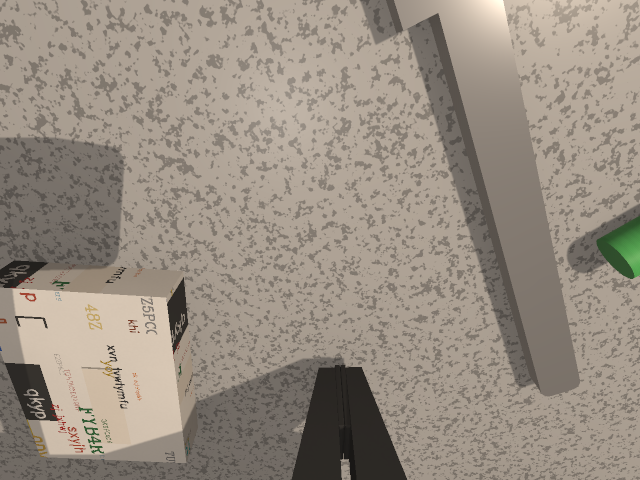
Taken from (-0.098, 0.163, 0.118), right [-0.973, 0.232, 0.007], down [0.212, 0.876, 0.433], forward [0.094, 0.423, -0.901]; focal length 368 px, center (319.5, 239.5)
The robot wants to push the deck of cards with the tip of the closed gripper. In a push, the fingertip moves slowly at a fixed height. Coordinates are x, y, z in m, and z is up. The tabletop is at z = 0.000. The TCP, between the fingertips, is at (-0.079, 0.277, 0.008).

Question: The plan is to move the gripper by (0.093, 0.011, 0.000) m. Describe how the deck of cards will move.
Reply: It slides, and turns clockwise by about 35° (seen from above).

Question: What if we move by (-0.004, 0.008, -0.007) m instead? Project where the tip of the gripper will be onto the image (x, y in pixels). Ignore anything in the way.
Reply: (350, 378)

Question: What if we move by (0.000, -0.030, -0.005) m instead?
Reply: (322, 314)
